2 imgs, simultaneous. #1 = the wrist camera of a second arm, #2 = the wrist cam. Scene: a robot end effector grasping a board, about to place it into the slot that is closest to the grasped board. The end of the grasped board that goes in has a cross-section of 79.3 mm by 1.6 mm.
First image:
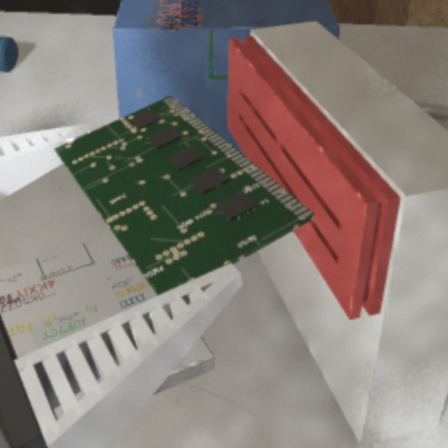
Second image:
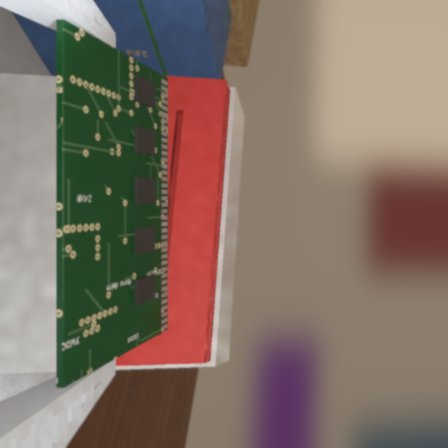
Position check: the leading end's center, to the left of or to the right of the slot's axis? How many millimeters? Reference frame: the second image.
3.5 mm right

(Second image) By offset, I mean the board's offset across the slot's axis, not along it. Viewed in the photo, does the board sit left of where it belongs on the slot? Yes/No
No

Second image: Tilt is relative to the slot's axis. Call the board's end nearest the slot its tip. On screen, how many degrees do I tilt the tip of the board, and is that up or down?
15°, down

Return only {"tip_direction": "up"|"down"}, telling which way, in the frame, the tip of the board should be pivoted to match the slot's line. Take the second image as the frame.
{"tip_direction": "down"}

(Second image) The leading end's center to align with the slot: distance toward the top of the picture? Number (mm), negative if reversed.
-0.2

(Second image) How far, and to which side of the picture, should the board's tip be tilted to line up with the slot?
9° to the left

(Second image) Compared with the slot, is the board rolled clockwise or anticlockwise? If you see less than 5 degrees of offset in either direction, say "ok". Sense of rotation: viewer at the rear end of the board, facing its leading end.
ok
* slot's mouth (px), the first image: [282, 148]
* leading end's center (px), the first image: [232, 147]
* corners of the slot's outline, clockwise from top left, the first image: [240, 88], [340, 223], [339, 230], [240, 95]
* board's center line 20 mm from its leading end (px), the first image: [177, 174]
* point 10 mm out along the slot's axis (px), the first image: [252, 153]
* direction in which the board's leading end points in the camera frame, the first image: [0.88, -0.39, 0.28]
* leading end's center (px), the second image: [165, 203]
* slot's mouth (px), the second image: [169, 215]
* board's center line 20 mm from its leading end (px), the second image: [129, 203]
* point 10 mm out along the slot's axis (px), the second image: [160, 208]
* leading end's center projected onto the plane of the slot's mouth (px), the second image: [180, 215]
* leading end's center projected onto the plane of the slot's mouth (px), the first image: [282, 138]

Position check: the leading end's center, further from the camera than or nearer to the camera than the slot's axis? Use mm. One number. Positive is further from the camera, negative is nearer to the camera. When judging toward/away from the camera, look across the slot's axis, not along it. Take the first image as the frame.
-2.0

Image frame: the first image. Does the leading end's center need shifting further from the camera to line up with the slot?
yes
